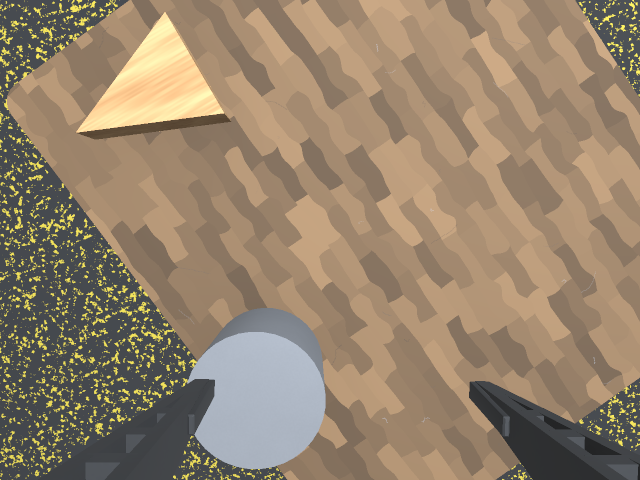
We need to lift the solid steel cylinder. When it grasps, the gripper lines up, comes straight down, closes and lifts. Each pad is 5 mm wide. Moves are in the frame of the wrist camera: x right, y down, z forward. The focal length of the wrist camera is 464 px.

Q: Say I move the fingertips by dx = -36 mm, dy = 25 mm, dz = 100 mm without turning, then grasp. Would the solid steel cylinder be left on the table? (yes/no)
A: no

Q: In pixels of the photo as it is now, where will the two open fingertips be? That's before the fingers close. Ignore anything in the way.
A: (187, 373) and (332, 374)

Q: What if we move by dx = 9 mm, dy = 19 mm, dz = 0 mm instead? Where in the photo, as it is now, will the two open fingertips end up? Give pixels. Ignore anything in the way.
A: (245, 454) and (498, 455)

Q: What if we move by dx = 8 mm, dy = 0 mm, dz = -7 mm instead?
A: (240, 395) and (506, 397)

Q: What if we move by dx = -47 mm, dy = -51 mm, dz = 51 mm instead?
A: (123, 214) and (307, 217)

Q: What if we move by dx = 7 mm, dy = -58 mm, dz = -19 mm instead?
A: (226, 173) and (521, 178)
